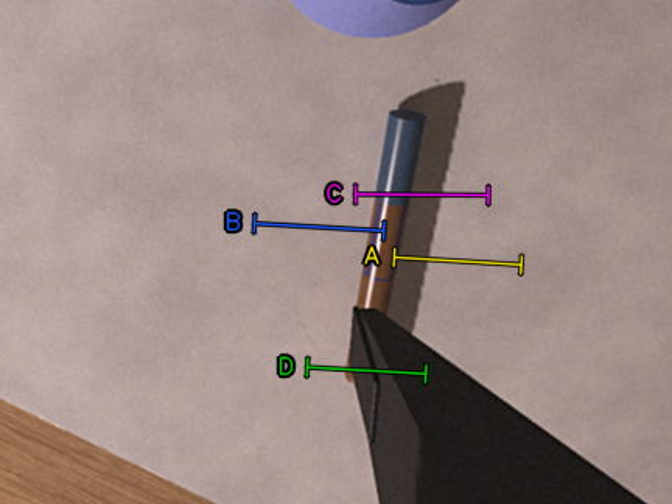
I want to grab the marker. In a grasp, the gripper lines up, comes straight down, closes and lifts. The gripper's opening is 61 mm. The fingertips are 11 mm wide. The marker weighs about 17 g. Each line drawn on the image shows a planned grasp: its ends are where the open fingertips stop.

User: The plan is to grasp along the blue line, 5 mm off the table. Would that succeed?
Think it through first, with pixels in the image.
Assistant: Open fingertips: (254, 223) and (383, 230)
Way in: a finger hits the marker at (387, 252).
Answer: No.
